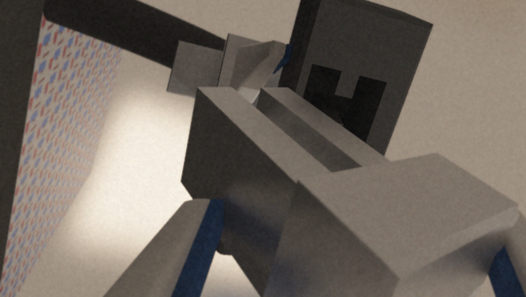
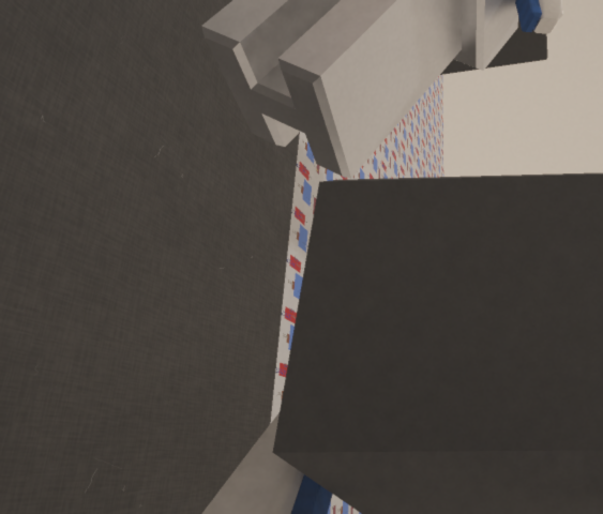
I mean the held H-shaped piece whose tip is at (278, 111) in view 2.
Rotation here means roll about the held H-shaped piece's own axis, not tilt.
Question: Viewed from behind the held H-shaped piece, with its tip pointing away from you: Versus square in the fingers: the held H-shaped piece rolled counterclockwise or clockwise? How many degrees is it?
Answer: Clockwise, 22.3°
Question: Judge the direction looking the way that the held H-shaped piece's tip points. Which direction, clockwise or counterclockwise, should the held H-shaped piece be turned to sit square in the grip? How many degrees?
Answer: Counterclockwise, 22.3°
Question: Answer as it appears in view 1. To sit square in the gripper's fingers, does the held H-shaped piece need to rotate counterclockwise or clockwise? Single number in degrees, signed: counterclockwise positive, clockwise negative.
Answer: 22.3
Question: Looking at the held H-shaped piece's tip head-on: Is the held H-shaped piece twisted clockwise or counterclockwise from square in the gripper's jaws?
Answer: Counterclockwise
